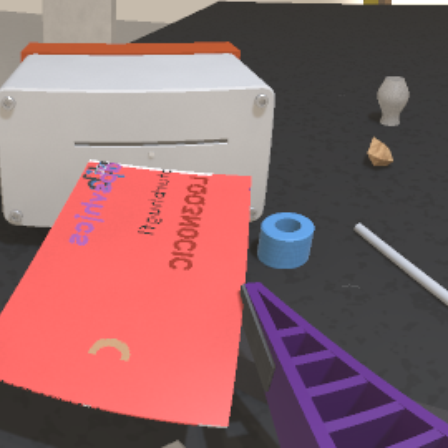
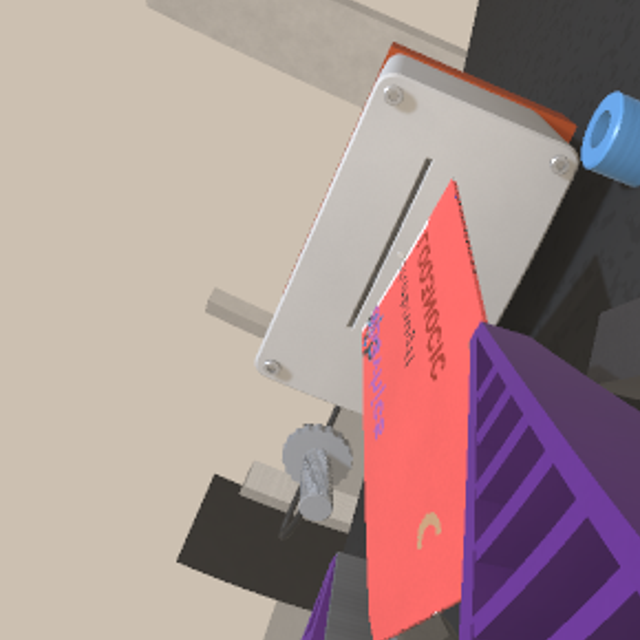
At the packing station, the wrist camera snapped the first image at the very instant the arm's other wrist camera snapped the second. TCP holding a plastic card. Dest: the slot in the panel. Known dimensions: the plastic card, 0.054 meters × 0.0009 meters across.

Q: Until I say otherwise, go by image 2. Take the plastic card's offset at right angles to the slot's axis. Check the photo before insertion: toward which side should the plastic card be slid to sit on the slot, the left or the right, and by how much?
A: The left, 4.6 mm
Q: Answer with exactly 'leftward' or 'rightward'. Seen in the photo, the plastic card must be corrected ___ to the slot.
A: leftward
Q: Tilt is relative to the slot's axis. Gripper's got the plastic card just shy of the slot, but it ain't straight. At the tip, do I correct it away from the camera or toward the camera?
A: Away
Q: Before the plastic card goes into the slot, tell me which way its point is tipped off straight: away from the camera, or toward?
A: Toward
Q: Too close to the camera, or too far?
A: Too close.
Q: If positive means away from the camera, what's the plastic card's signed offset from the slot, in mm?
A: -3.3 mm
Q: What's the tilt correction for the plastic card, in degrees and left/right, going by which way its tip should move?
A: 6° right
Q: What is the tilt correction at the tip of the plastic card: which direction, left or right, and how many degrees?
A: Right, 6°
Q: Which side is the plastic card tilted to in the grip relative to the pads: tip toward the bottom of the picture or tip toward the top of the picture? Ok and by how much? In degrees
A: up, 15 deg
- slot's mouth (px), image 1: (151, 144)
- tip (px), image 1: (168, 170)
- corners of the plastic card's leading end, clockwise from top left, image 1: (93, 159), (247, 175), (246, 177), (94, 161)
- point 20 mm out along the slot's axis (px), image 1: (156, 168)
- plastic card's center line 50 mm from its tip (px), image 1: (133, 285)
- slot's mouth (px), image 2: (387, 248)
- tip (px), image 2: (404, 261)
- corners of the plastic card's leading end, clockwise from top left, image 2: (449, 181), (453, 183), (367, 326), (364, 325)
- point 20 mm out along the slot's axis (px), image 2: (383, 280)
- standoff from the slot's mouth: 14.8 mm
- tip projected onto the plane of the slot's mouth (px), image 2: (406, 239)
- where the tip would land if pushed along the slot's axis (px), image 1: (164, 152)
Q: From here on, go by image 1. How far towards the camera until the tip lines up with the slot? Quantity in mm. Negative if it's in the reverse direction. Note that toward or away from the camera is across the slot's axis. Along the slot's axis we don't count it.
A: 4.2
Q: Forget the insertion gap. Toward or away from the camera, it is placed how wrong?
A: Too far away from the camera
